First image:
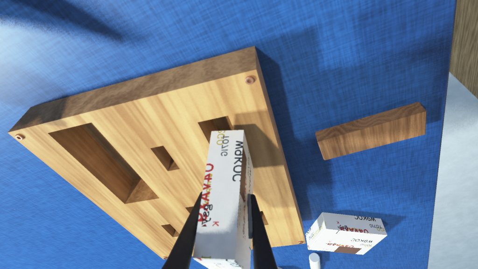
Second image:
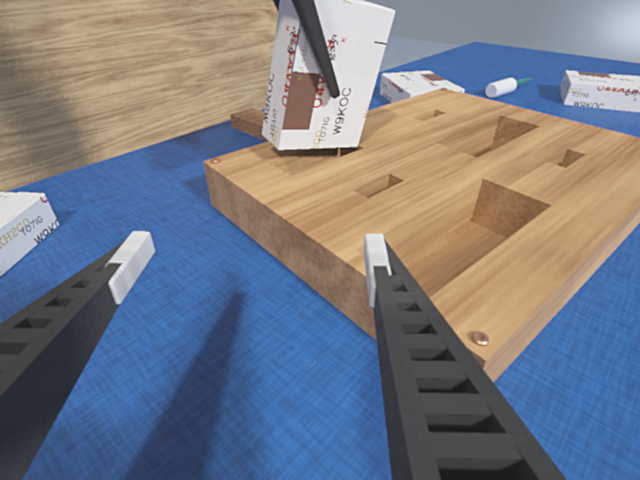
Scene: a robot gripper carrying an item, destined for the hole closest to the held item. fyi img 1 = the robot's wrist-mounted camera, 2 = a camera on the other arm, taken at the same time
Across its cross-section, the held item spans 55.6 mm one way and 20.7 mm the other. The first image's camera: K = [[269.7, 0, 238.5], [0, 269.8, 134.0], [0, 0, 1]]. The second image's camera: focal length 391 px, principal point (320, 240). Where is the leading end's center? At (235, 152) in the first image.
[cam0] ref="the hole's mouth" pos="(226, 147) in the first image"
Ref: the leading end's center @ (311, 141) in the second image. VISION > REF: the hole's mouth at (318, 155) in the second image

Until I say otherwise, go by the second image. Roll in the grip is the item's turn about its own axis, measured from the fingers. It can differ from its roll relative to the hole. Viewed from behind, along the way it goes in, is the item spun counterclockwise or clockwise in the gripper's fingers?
counterclockwise
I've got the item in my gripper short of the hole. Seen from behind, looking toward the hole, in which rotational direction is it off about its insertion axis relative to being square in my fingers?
Counter-clockwise
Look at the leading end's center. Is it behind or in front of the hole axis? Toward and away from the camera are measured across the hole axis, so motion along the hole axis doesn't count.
Behind
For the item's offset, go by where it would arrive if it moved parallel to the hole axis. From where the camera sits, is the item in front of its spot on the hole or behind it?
behind
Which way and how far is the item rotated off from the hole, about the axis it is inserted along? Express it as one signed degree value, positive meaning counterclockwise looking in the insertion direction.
-8°
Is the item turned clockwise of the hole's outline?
Yes.
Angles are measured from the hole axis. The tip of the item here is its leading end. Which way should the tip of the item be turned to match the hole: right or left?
Right
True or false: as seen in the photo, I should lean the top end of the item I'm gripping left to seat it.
True
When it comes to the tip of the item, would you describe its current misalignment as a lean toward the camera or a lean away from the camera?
Toward
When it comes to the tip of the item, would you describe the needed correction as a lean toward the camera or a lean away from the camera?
Away
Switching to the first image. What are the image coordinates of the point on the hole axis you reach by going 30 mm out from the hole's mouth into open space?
(223, 180)
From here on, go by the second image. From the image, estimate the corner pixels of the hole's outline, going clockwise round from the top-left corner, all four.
(268, 162), (340, 138), (364, 148), (291, 175)
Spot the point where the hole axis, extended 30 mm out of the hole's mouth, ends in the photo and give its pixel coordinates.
(317, 104)
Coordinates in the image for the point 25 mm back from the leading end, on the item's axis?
(320, 99)
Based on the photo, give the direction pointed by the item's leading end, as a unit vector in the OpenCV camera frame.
[-0.21, 0.81, 0.55]
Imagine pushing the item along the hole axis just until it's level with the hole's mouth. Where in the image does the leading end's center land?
(311, 151)
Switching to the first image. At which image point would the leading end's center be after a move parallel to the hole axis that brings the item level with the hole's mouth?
(235, 145)
